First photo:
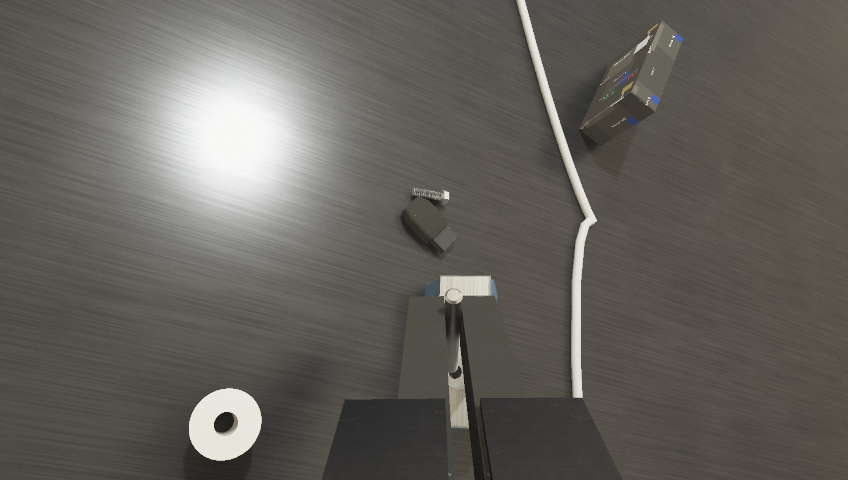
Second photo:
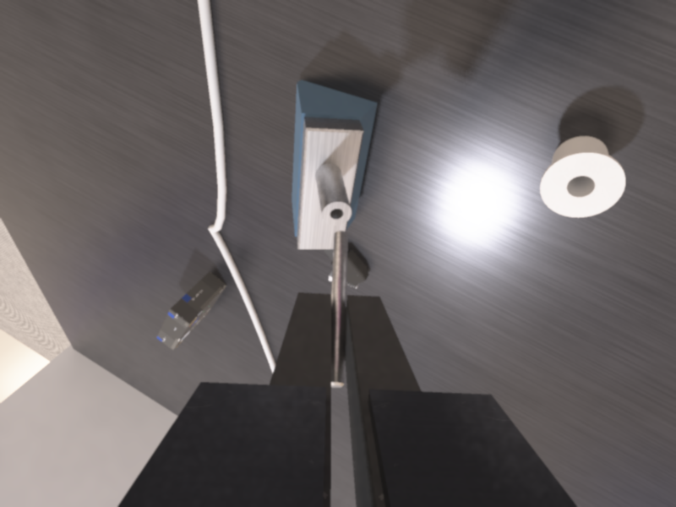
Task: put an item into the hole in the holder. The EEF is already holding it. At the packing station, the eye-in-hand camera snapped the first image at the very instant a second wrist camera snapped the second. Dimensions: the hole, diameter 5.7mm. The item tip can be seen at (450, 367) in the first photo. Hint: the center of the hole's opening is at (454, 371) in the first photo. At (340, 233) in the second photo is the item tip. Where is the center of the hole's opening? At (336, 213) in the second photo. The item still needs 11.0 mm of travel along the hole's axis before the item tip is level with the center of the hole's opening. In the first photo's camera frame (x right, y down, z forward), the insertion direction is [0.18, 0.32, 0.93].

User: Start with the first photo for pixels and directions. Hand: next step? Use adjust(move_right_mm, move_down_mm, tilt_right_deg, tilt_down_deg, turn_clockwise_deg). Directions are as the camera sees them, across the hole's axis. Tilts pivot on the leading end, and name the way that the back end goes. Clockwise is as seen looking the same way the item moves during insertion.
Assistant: adjust(0.3, 0.8, -8, 16, 0)
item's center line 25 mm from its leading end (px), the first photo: (451, 340)
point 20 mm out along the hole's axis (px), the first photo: (448, 367)
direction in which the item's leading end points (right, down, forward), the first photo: [0.03, 0.58, 0.82]
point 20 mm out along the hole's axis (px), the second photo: (343, 247)
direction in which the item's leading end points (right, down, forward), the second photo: [0.03, -0.87, 0.49]
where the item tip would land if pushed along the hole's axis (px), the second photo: (337, 215)
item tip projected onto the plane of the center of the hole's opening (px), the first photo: (454, 369)
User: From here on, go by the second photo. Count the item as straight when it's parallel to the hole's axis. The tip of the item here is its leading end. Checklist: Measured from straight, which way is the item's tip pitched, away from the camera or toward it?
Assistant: The tip is pitched 14° toward the camera.
